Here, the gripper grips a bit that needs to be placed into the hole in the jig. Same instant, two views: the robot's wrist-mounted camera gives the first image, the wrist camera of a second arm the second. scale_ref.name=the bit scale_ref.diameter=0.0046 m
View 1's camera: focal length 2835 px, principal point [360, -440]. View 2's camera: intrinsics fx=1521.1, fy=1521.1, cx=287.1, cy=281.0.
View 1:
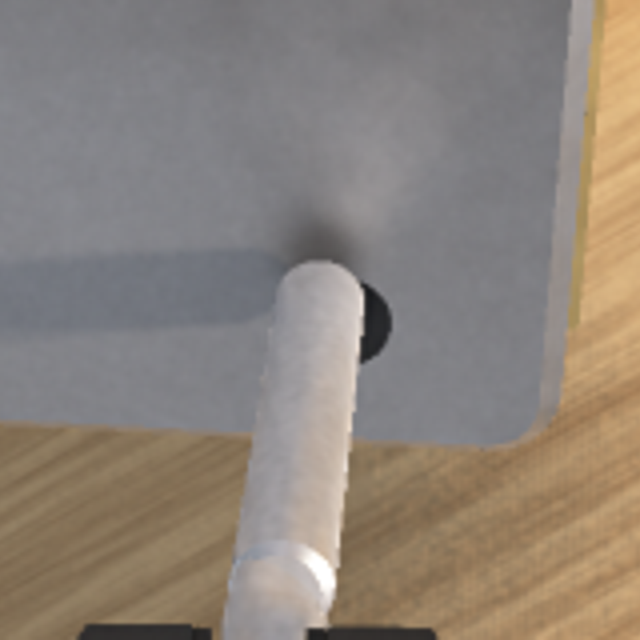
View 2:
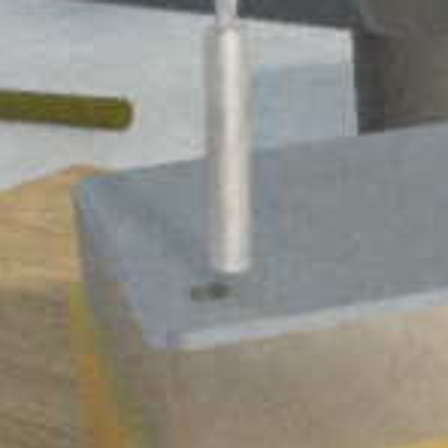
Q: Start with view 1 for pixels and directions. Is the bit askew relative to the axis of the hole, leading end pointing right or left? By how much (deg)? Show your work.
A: Leading end at [320, 297]
20 mm back along its center line: [291, 513]
If it were straight, that would be at [305, 547]
The difference has a component of 15.7 px left
At about 22.26 px/mm, that's 15.7 / 22.26 = 0.7 mm
Its rear end leans asin(0.7 / 20) = 2° that way, so its leading end points right
Final answer: right, 2°

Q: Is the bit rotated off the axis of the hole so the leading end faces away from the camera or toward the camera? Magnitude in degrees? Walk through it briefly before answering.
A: Leading end at [320, 297]
20 mm back along its center line: [291, 513]
If it were straight, that would be at [305, 547]
The difference has a component of 32.8 px toward the camera
At about 18.68 px/mm, that's 32.8 / 18.68 = 1.8 mm
Its rear end leans asin(1.8 / 20) = 5° that way, so its leading end points away from the camera
Final answer: away, 5°

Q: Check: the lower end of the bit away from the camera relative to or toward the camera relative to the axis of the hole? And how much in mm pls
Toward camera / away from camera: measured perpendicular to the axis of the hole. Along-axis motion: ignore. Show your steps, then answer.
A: View 1: leading end at [320, 297], hole at [339, 323]
View 2: leading end at [229, 270], hole at [209, 291]
Let g be the gap along the axis, d the offset away from view 1's camera, and s the offset to the right in view 1
s ≈ -1.1 mm
In view 1 it looks -1.2 mm out along the axis: 0.55 g + 0.83 d + 0.01 s = -1.2
In view 2 it looks 2.1 mm out along the axis: 0.94 g - 0.06 d - 0.34 s = 2.1
Solving: g = 1.7 mm, d = -2.5 mm
Final answer: toward, 2.5 mm

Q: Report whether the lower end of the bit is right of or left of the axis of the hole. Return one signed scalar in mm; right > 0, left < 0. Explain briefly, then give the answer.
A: Leading end at [320, 297], hole at [339, 323]
Gap along the axis ≈ 1.7 mm
Pushed straight in, it lands at [321, 279]
Its miss has a component of 20.2 px left
Scale that way ≈ 19.08 px/mm
Offset = 20.2 / 19.08 = 1.1 mm
Final answer: -1.1
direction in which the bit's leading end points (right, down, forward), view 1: [0.05, -0.23, 0.97]
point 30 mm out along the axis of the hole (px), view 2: [181, 12]
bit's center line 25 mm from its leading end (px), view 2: [226, 37]
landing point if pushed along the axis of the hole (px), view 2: [230, 284]

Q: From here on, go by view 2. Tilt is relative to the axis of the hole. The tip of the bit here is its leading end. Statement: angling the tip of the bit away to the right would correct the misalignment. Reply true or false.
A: true

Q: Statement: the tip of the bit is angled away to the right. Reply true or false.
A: false
